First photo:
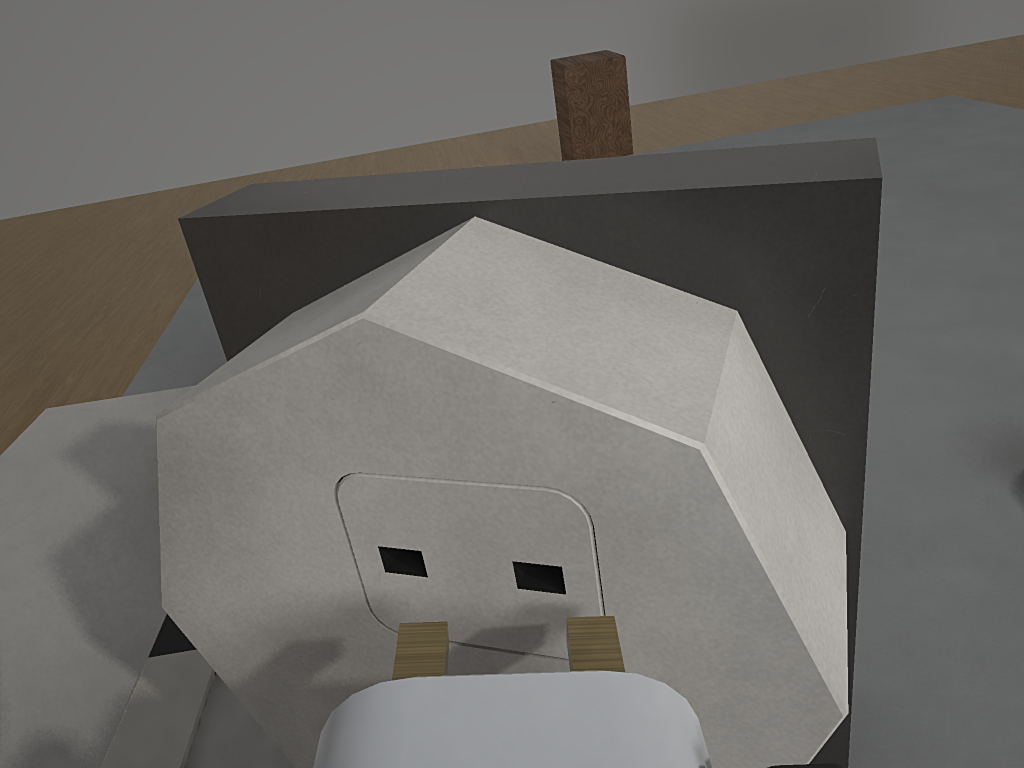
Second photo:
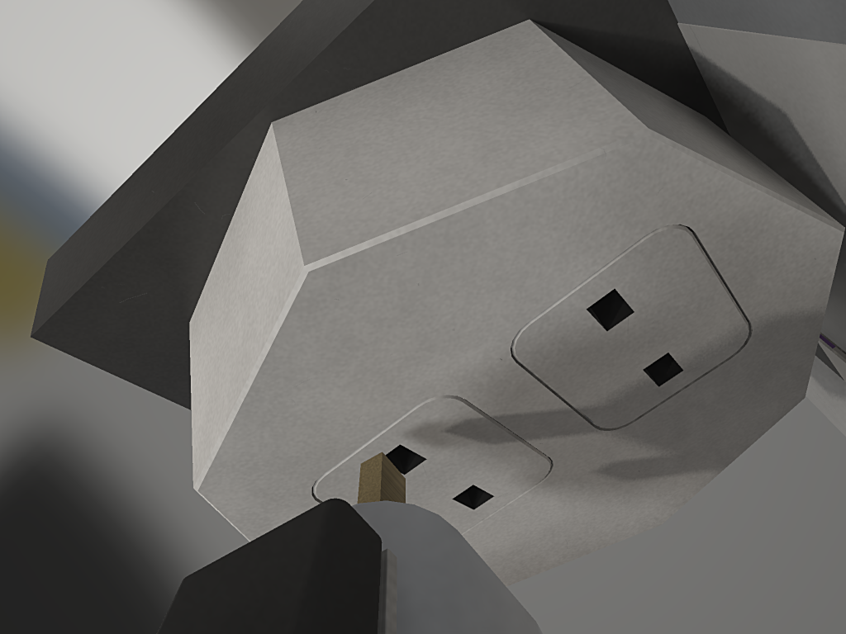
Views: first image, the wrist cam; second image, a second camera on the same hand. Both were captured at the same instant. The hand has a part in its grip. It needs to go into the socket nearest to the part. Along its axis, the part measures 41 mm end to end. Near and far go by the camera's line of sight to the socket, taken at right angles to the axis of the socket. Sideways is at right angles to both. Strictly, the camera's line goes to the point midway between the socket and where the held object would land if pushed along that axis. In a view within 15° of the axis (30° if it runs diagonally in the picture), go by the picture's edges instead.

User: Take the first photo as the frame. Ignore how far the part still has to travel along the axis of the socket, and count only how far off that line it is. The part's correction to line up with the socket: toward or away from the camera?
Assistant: Away
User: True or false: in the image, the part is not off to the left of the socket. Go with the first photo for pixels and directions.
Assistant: True
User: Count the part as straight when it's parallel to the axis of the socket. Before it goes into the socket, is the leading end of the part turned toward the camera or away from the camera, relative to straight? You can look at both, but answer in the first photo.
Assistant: away
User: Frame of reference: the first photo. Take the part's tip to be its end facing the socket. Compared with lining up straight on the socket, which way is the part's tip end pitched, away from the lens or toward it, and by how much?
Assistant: Away from the lens, 11°
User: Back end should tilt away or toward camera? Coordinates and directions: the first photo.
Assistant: away
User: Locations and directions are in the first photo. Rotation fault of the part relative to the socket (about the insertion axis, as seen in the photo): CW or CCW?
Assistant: CW
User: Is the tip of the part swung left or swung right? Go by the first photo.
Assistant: It's swung left.
